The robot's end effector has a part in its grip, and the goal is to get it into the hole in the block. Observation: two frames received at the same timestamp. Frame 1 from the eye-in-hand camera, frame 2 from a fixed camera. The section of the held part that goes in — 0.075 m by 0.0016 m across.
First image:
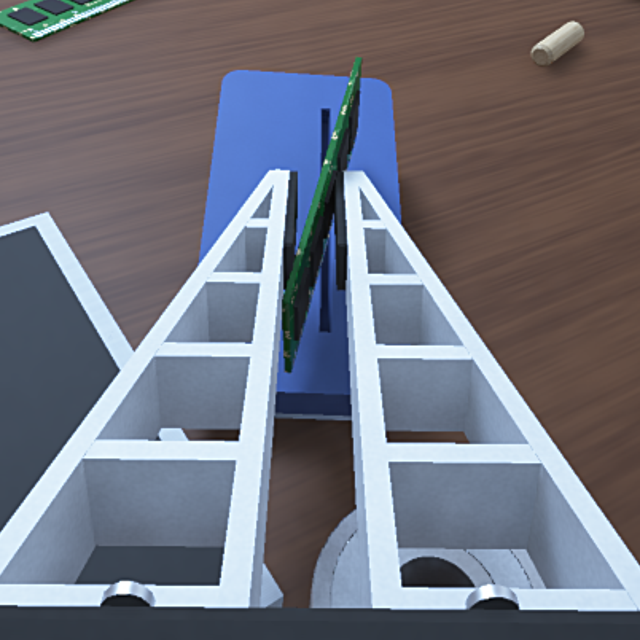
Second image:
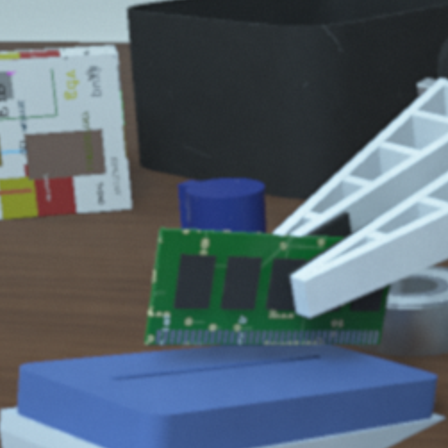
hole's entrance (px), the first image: (325, 207)
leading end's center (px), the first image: (324, 240)
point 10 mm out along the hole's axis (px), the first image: (329, 183)
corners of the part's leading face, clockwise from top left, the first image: (350, 140), (355, 141), (293, 367), (286, 366)
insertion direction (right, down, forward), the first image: [-0.08, 0.66, 0.75]
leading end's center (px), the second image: (268, 344)
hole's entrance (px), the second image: (225, 366)
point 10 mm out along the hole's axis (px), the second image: (229, 329)
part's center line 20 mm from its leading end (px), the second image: (280, 272)
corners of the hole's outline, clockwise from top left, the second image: (112, 377), (316, 355), (323, 357), (119, 379)
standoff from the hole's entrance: 5.1 mm
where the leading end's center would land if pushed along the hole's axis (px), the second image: (266, 362)
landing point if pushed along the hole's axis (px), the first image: (323, 252)

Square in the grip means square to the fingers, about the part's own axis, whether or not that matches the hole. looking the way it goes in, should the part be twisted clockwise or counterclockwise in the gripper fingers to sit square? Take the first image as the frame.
counterclockwise

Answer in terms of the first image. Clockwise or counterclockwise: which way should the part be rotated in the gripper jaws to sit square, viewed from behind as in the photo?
Counterclockwise

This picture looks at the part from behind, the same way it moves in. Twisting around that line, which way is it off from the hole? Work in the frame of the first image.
Clockwise.

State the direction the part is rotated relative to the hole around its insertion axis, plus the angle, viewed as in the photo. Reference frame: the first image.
clockwise, 12.6°

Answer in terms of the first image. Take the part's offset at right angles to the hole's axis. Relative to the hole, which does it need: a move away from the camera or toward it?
away

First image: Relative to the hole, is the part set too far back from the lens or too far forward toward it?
Too far forward toward the lens, 14.9 mm.

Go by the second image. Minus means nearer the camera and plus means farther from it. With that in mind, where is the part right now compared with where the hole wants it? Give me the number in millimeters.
+10.3 mm

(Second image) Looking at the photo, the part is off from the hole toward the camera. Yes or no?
No

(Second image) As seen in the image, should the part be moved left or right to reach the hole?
Left

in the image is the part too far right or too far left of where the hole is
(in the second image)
too far right

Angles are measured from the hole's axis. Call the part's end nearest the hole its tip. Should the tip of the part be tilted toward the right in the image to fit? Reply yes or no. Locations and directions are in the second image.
yes

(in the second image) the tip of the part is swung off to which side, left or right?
left
